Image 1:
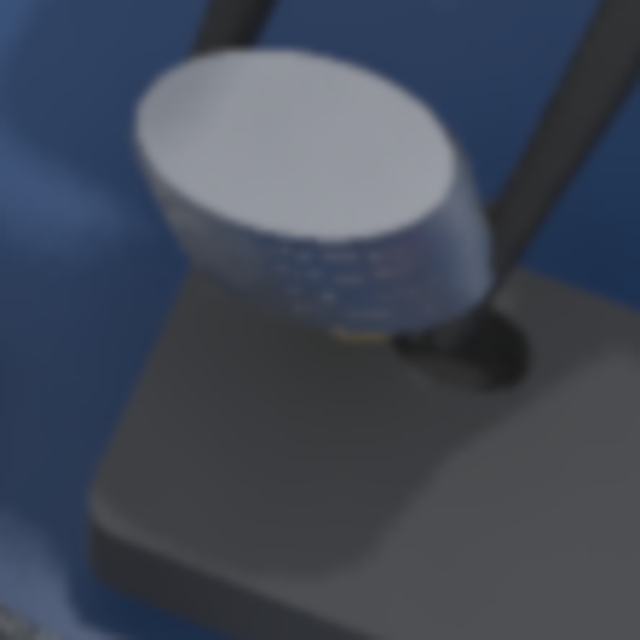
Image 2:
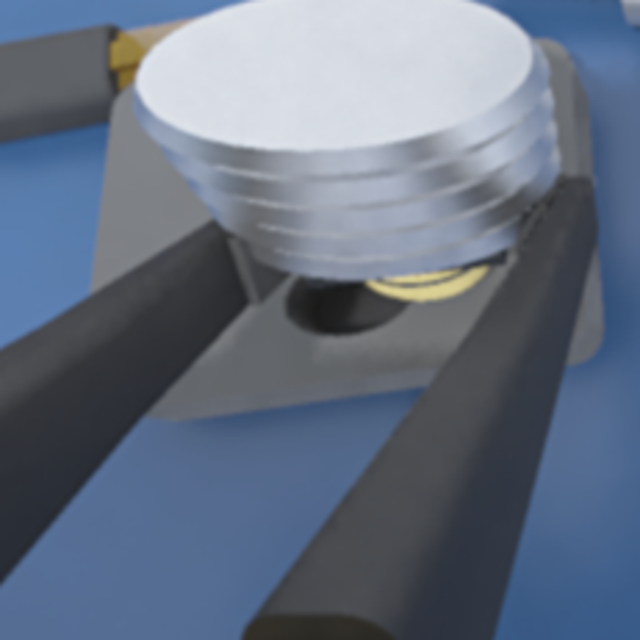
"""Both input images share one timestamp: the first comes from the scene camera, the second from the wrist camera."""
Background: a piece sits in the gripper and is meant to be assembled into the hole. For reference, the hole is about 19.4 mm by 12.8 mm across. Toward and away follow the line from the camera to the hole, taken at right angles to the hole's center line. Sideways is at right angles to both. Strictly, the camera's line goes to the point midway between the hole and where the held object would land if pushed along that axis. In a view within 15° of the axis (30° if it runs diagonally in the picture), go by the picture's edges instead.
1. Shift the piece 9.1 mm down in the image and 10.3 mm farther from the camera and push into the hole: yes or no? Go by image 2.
No. Swing the piece's rear end 14° down in the image, pivoting on its tip. Twist it 3° clockwise, as seen from its rear end. Then make that move, and push it straight in.
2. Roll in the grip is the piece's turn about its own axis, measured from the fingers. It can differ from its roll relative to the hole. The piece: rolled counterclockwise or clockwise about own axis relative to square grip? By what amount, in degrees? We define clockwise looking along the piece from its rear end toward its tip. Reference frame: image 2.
Counterclockwise, 13°
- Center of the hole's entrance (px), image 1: (459, 341)
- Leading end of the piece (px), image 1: (359, 301)
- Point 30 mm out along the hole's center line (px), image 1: (481, 227)
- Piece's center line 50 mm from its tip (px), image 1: (297, 151)
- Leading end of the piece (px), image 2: (432, 270)
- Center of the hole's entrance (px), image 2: (350, 294)
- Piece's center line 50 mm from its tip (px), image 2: (351, 77)
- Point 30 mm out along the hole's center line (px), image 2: (247, 247)
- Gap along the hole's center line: 3.2 mm
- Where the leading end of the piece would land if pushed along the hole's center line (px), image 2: (439, 274)
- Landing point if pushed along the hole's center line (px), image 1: (357, 313)
